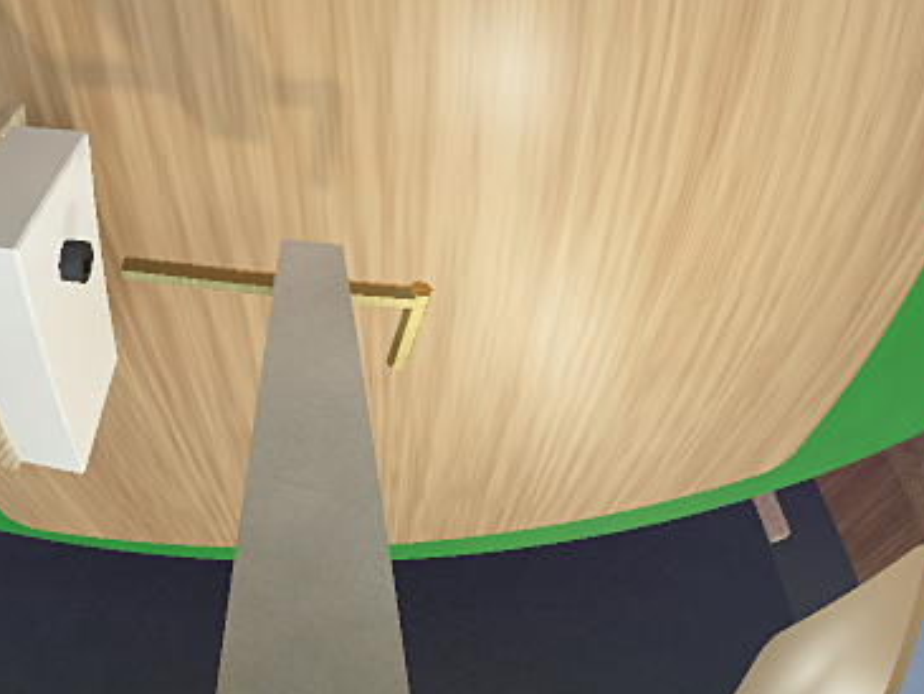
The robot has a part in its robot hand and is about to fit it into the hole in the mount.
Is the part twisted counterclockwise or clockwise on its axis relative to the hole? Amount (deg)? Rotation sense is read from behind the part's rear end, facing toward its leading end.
Hard to tell from this view: probably between 42° clockwise and 7° counterclockwise. A closer look or another angle would help.
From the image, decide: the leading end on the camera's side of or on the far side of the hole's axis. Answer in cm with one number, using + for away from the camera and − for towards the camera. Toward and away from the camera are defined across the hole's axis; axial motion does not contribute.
0.00
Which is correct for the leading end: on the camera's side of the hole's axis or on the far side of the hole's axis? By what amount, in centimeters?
0.00 cm
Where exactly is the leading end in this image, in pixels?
(123, 267)
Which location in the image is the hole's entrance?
(86, 262)
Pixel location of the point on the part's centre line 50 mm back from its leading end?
(375, 293)
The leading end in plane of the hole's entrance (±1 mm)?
no
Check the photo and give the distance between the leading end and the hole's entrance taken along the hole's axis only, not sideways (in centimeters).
0.78 cm
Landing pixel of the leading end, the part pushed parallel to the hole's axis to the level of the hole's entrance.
(86, 262)
